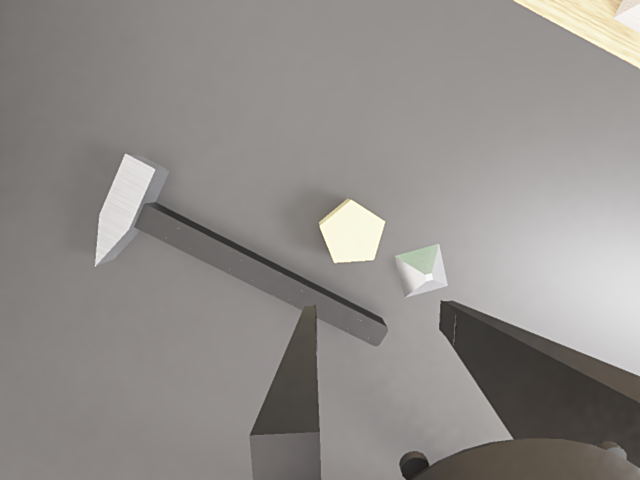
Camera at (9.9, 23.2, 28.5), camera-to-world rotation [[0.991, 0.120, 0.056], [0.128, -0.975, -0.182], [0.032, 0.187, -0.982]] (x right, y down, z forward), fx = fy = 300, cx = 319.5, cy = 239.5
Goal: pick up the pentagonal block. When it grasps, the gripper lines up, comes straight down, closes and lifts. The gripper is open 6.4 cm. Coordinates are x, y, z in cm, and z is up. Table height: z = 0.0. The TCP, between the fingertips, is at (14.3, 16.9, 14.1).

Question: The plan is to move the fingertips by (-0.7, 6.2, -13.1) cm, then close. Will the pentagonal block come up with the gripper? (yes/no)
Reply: no

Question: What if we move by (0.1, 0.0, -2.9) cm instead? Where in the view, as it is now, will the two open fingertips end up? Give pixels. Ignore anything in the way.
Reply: (317, 298) and (420, 294)

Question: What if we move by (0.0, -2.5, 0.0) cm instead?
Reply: (310, 363) and (430, 358)

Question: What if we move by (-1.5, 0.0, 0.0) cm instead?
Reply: (287, 316) and (410, 311)

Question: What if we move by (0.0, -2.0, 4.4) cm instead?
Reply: (313, 417) and (477, 410)

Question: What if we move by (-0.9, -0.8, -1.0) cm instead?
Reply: (298, 322) and (413, 318)

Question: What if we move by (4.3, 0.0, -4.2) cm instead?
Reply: (380, 297) and (475, 294)

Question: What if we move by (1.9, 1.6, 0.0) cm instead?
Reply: (358, 294) and (482, 289)

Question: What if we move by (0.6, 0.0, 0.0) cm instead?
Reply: (327, 320) and (449, 315)
